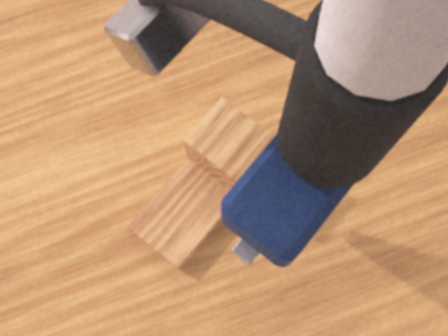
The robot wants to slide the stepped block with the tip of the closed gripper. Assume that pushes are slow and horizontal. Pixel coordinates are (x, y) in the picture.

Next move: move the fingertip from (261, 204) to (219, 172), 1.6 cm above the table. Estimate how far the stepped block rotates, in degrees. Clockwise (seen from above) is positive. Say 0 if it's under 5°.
0
